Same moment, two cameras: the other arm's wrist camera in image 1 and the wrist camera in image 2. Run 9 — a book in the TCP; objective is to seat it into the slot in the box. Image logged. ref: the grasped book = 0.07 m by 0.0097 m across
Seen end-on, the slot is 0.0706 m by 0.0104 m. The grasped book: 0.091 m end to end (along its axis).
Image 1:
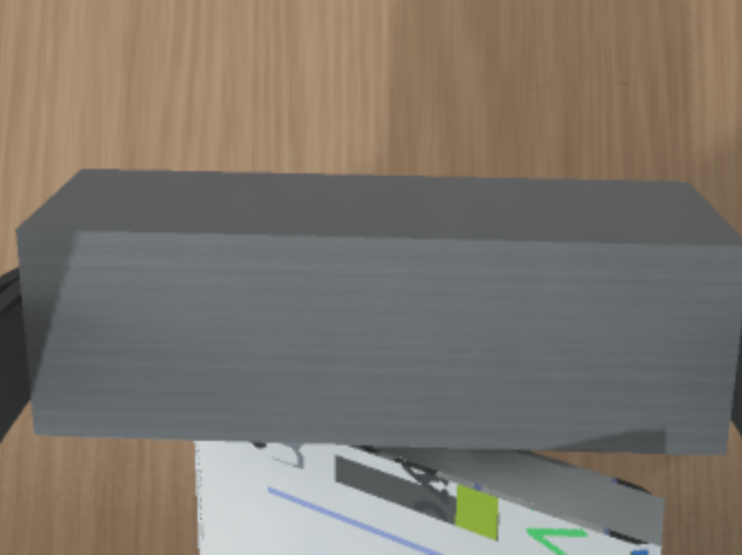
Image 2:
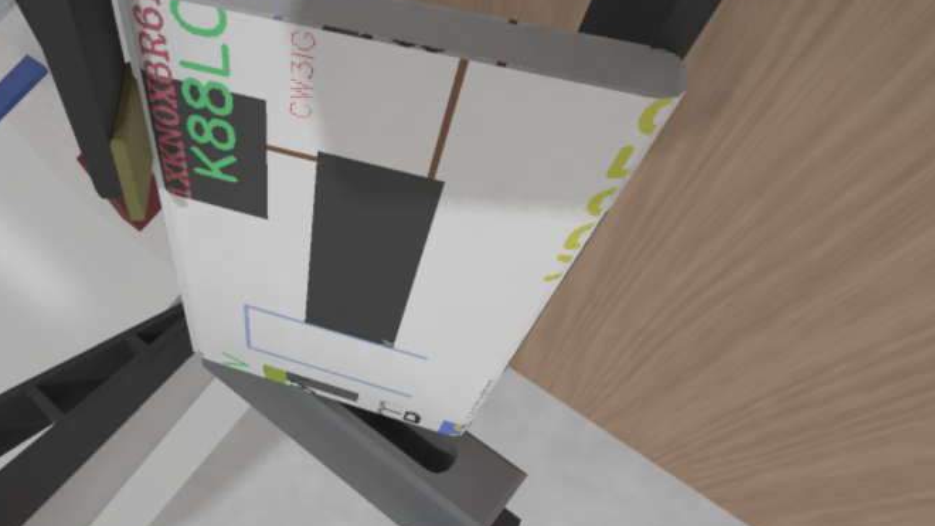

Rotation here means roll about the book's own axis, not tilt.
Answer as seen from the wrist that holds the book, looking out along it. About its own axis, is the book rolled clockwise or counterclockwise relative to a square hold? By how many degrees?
clockwise, 20°
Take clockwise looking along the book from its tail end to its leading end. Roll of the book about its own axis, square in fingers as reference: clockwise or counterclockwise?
clockwise
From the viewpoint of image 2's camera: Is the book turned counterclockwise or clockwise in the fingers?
clockwise
